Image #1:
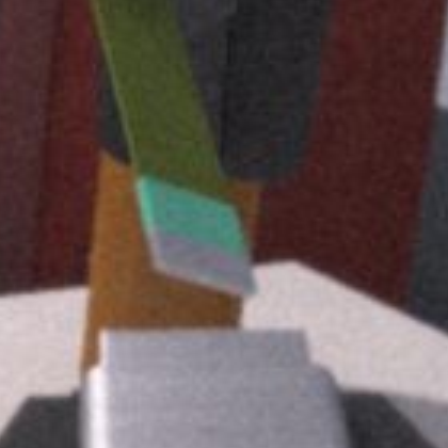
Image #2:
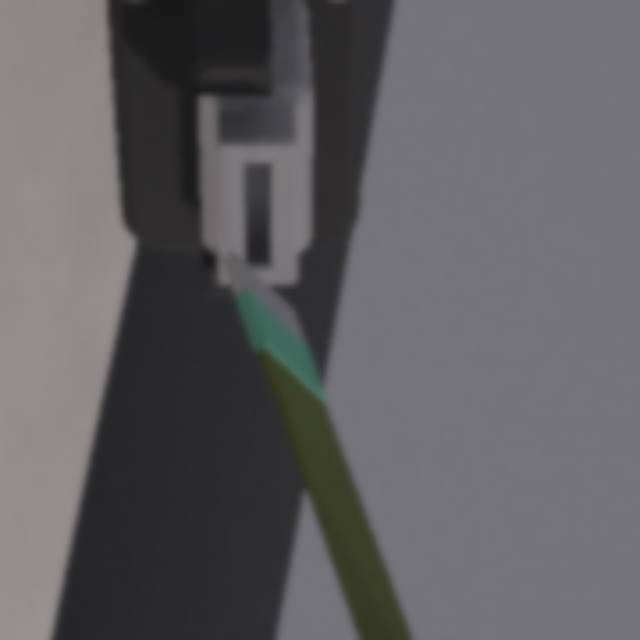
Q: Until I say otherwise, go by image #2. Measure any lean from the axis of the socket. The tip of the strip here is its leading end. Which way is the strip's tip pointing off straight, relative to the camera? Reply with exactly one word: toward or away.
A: toward
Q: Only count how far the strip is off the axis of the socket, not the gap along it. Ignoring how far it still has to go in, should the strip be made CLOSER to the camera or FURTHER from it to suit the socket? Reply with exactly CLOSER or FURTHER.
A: FURTHER
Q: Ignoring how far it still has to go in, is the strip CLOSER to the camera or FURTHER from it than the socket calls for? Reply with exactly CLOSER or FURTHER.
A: CLOSER
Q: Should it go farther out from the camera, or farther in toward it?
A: Farther out from the camera, 1.5 mm.
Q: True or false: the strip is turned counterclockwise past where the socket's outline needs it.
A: True
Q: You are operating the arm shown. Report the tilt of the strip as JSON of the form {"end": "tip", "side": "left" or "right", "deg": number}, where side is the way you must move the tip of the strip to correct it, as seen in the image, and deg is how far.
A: {"end": "tip", "side": "right", "deg": 14}
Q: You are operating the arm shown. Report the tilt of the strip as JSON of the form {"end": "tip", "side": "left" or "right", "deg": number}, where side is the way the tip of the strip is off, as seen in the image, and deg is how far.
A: {"end": "tip", "side": "left", "deg": 14}
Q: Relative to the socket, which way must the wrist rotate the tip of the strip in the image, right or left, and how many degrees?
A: Right, 14 degrees
